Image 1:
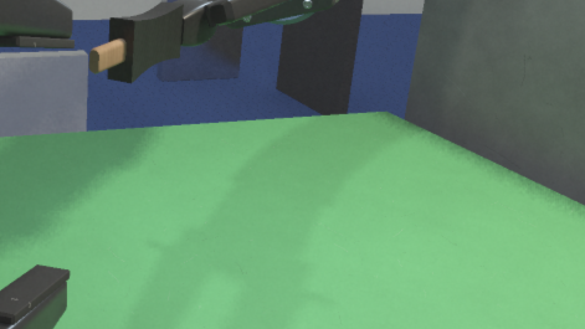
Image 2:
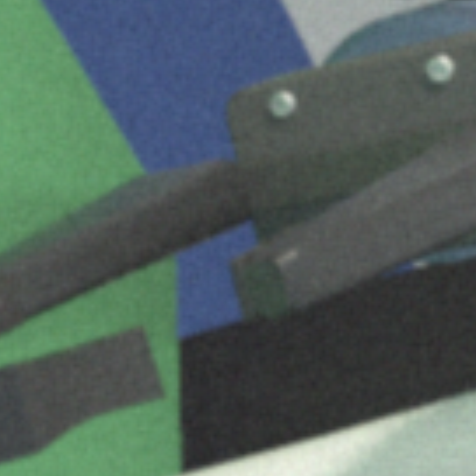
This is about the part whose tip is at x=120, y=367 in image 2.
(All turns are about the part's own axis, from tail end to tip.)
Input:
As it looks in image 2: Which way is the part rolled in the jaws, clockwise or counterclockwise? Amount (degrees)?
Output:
19 degrees counterclockwise

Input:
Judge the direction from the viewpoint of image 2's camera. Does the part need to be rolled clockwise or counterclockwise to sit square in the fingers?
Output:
Clockwise

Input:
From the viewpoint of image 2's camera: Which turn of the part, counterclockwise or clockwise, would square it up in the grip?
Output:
Clockwise
